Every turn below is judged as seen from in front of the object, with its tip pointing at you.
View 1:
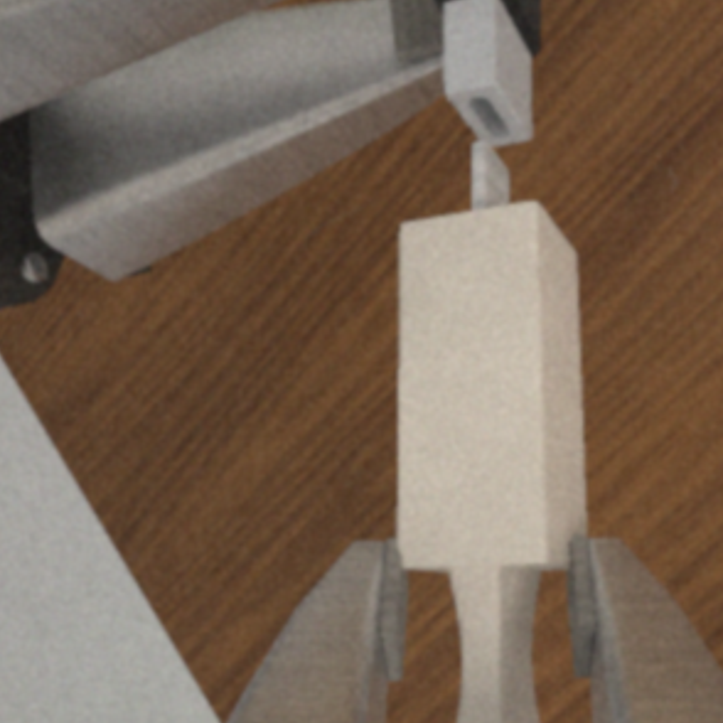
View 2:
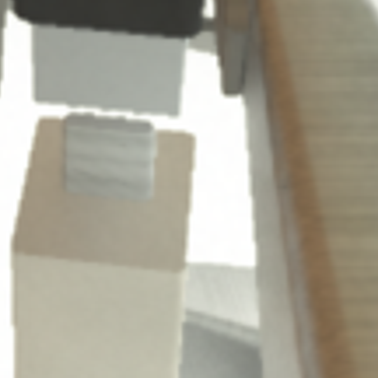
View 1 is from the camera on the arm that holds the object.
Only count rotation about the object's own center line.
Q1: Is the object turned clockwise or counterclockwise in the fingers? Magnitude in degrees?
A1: 21° clockwise

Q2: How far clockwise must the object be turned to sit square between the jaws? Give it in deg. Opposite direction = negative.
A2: -21
